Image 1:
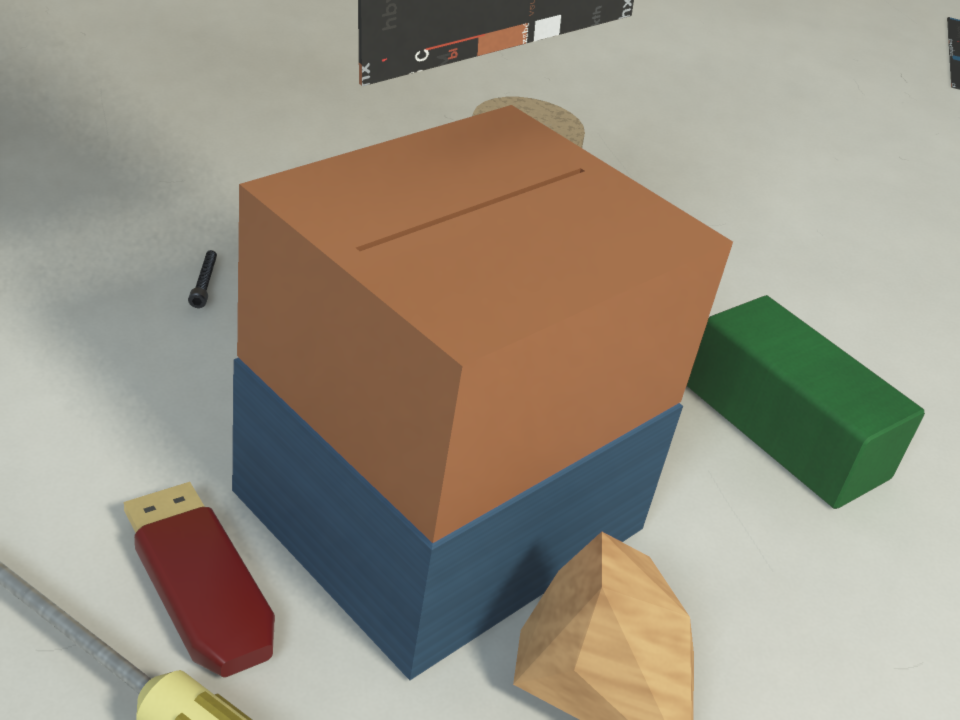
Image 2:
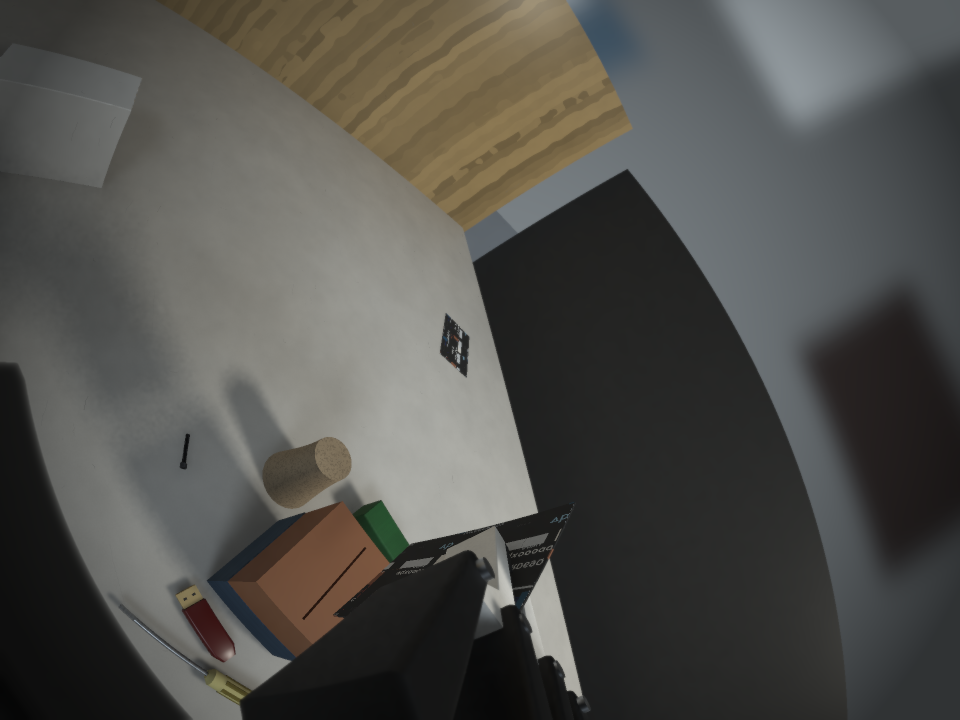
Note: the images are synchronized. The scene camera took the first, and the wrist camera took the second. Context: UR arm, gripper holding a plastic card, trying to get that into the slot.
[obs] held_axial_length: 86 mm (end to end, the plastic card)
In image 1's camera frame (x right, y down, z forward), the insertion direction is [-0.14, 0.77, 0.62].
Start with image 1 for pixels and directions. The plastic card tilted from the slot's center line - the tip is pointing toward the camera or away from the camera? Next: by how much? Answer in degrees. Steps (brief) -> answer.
If it were straight, the plastic card would be seen about 67° from end-on
It's seen about 65° from end-on
Its rear end leans 67 - 65 = 2° toward the camera, so its tip points away from the camera
So: Away, 2°
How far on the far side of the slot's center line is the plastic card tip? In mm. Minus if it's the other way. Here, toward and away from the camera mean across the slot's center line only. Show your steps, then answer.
Image 1: tip at (504, 48), slot at (479, 206)
Image 2: tip at (375, 577), slot at (336, 581)
Let g be the gap along the axis, d the offset away from image 1's camera, and s the offset to the right in image 1
s ≈ 0.0 mm
In image 1 it looks 25.7 mm out along the axis: 0.86 g + 0.51 d = 25.7
In image 2 it looks -0.1 mm across the axis (down is positive): -0.99 d + 0.16 s = -0.1
Solving: g = 29.8 mm, d = 0.1 mm
So: 0.1
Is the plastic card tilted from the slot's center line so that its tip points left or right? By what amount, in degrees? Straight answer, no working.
Right, 5°
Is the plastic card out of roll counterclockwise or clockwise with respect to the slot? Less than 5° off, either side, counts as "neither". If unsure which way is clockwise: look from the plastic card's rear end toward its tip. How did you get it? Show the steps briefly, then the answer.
Across its tip, its midline runs from (368, 84) to (623, 17)
Matched to the slot, that would run from (379, 91) to (611, 11)
So it's rolled about 7° clockwise
So: Clockwise
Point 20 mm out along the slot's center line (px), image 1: (495, 104)
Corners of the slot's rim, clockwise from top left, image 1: (360, 245), (576, 169), (581, 172), (365, 249)
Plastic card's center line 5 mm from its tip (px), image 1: (506, 19)
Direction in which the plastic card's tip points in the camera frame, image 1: [-0.05, 0.77, 0.64]
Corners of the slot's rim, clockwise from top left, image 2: (363, 547), (365, 549), (305, 618), (303, 616)
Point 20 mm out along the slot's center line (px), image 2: (361, 579)
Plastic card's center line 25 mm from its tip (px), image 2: (412, 574)
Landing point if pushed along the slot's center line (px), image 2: (336, 581)
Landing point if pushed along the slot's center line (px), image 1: (478, 206)
